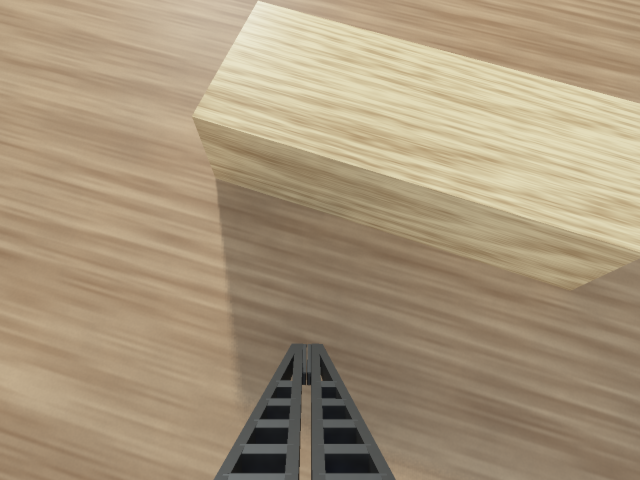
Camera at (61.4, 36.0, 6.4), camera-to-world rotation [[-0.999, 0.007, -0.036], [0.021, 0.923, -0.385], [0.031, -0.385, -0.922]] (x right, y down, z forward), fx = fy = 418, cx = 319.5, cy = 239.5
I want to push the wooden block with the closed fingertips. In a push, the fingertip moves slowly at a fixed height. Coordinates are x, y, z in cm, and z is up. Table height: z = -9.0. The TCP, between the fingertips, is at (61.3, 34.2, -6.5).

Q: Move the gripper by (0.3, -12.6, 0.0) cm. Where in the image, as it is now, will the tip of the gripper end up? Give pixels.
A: (296, 40)

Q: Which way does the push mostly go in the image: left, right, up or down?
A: up

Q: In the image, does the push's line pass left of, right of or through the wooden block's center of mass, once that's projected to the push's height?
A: Left of it

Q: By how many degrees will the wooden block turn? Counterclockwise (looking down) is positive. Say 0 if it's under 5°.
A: -36

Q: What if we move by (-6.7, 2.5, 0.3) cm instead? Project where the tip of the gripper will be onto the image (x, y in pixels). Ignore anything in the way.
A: (548, 434)

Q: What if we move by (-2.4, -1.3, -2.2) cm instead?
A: (373, 321)

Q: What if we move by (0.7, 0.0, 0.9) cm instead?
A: (282, 345)
